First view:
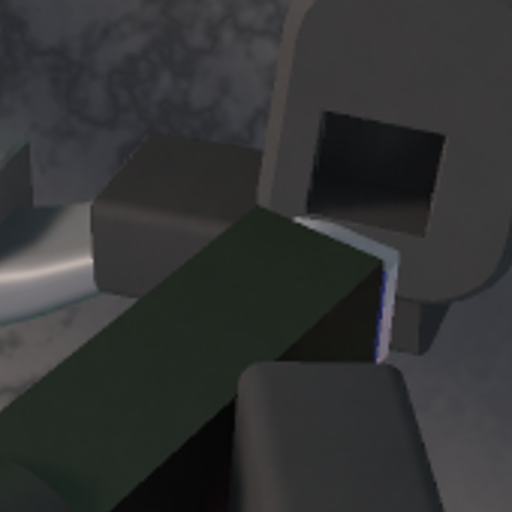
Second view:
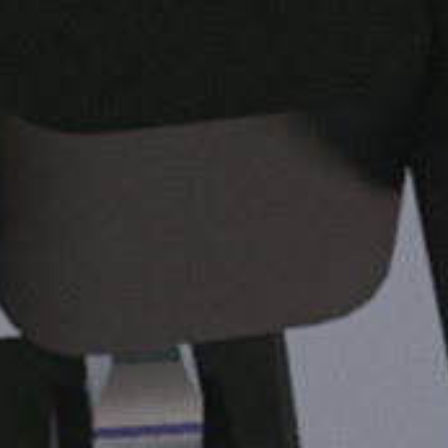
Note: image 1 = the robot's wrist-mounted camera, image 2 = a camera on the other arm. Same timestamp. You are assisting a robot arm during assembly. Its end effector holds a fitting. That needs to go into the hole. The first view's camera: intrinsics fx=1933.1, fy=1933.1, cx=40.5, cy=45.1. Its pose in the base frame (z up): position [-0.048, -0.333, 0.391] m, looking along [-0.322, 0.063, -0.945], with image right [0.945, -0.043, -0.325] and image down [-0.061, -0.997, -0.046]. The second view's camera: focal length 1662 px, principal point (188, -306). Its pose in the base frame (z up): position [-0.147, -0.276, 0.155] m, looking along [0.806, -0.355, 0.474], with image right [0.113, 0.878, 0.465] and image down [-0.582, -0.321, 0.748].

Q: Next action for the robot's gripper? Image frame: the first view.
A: Tilt the fitting's rear end 24° right and 5° closer to the camera, pivoting on its leading end. Roll it 3° clockwise, as seen from its rear end. Move the fitting 1 mm left. Then guide it straight in.
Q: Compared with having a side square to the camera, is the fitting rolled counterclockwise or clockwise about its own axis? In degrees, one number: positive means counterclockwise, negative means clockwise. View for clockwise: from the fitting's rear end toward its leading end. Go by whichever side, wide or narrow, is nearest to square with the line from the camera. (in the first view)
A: 32
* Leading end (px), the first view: (362, 268)
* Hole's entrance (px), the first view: (374, 175)
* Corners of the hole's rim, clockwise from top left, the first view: (323, 111), (446, 136), (425, 238), (305, 213)
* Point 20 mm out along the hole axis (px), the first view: (340, 325)
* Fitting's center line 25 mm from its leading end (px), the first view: (154, 455)
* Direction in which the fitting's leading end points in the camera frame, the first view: [0.63, -0.39, 0.67]
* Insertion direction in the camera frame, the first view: [0.26, -0.45, 0.85]
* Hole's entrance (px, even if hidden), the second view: (147, 249)
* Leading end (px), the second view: (143, 342)
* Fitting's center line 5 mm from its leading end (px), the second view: (142, 399)
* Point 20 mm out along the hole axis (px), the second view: (143, 401)
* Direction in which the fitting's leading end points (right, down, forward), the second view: [0.02, -0.98, -0.21]
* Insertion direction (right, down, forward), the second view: [0.03, -0.81, -0.59]
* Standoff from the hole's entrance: 13 mm
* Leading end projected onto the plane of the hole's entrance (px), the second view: (146, 242)
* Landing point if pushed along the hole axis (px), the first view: (381, 177)
